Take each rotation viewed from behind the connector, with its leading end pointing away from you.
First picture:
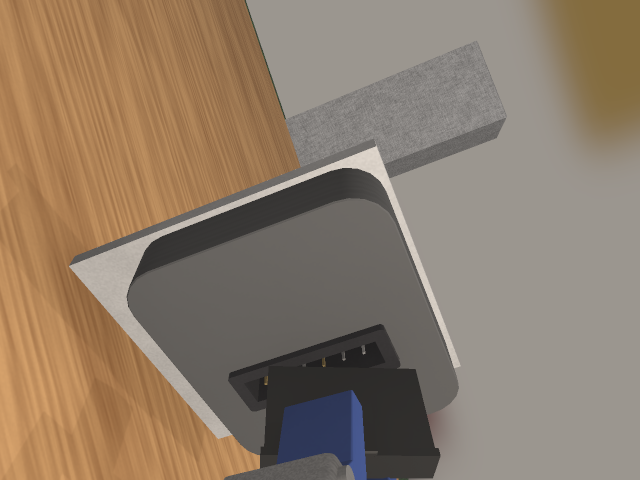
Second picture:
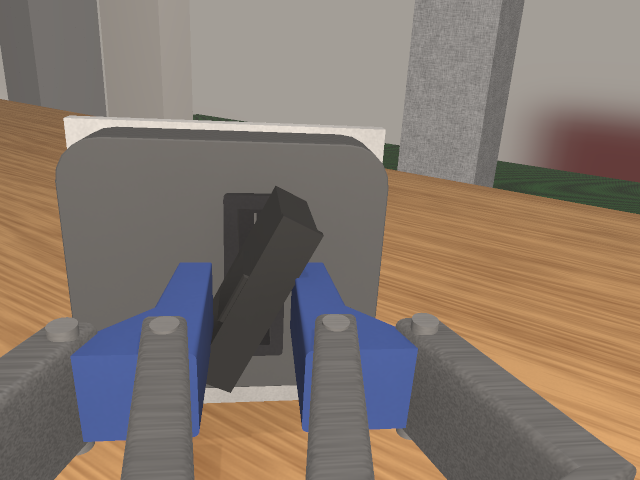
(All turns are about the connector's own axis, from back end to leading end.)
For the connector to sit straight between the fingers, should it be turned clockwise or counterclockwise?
counterclockwise

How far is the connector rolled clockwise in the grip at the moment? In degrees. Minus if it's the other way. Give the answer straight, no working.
27
